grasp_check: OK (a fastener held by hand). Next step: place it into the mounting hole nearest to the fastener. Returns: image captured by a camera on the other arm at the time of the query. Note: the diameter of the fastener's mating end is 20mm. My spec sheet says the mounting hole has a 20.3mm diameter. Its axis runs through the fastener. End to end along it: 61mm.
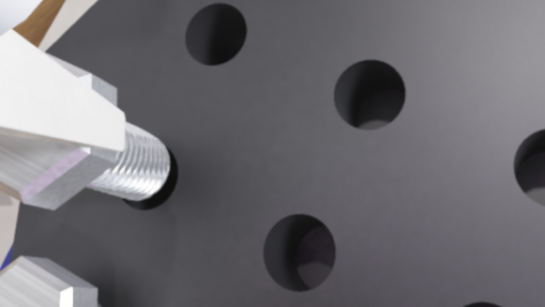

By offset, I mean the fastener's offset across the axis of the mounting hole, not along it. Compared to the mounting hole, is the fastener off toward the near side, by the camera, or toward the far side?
Toward the far side, 2 mm.
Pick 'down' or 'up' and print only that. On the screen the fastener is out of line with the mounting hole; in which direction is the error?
up
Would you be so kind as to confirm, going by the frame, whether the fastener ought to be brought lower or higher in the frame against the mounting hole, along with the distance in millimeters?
Lower, 2 mm
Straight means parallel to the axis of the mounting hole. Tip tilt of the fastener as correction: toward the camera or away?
As correction, the tip should be tilted 2° toward the camera.
